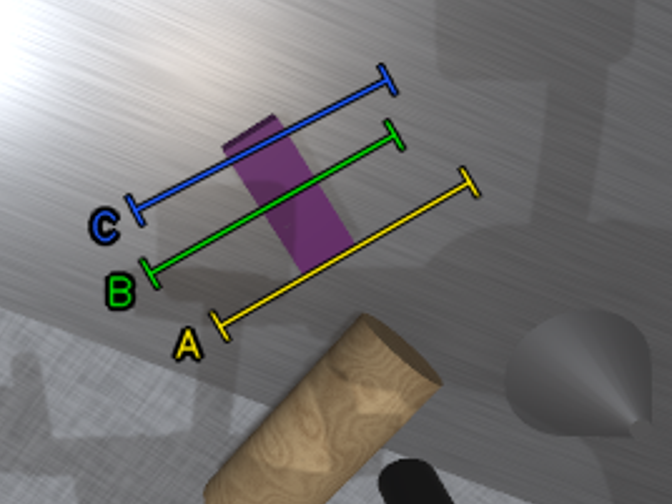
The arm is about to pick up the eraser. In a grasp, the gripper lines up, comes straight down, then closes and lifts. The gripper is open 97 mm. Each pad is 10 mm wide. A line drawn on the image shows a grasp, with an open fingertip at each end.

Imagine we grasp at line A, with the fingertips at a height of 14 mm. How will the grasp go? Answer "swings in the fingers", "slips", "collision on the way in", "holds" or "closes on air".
closes on air
